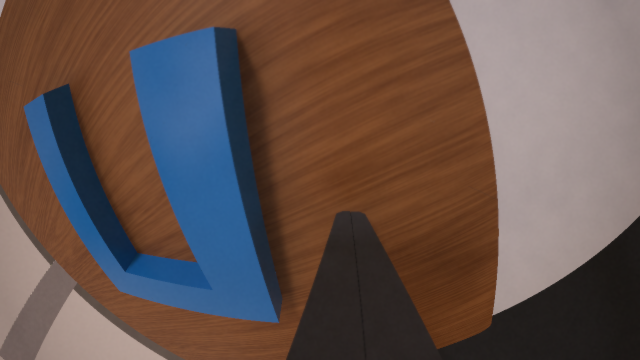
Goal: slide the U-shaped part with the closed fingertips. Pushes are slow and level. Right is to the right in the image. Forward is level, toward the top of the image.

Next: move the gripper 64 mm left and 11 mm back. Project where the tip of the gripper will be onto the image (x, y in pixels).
[198, 229]

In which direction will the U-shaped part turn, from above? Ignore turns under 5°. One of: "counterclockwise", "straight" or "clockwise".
straight

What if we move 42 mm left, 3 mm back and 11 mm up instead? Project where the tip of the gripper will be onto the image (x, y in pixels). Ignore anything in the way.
[233, 237]

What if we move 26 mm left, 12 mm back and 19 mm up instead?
[274, 274]
